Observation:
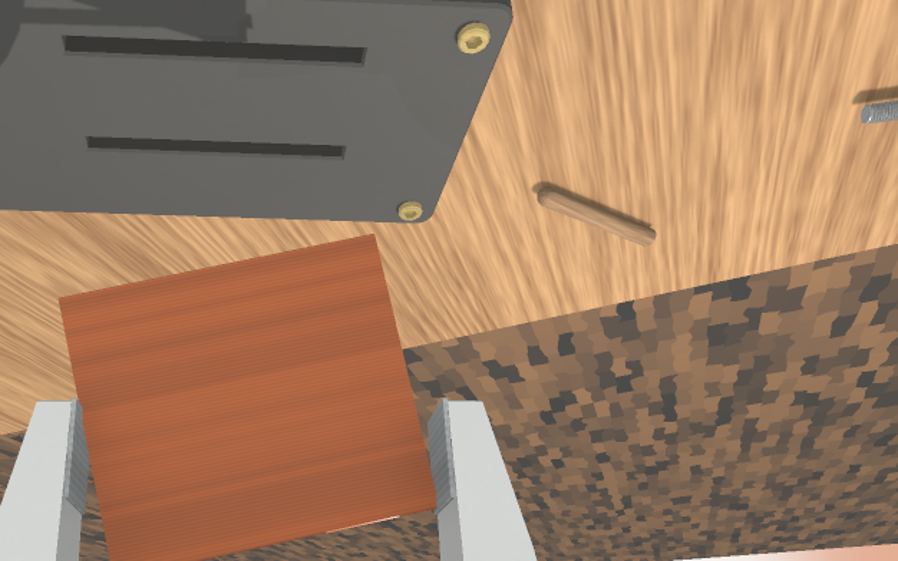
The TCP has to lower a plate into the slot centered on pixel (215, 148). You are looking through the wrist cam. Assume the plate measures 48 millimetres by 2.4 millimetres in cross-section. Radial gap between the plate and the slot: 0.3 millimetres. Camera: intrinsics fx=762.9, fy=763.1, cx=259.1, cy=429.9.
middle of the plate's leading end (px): [217, 267]
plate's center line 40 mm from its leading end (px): [275, 529]
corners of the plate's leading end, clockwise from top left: [57, 297], [374, 232], [371, 238], [61, 301]
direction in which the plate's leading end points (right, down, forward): [-0.21, -0.97, 0.09]
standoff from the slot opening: 38 mm
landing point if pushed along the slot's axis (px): [223, 72]
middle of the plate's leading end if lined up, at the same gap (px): [209, 326]
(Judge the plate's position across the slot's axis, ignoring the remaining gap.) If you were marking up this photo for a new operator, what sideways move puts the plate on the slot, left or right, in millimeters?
Left, 1 mm
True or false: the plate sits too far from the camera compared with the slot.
False
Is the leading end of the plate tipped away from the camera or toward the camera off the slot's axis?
toward
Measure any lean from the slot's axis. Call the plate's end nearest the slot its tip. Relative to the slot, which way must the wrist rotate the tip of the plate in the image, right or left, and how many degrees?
Right, 14 degrees
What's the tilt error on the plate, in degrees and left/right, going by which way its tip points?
14° left
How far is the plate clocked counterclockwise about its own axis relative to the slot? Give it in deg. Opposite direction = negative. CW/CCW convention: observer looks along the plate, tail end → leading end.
+3
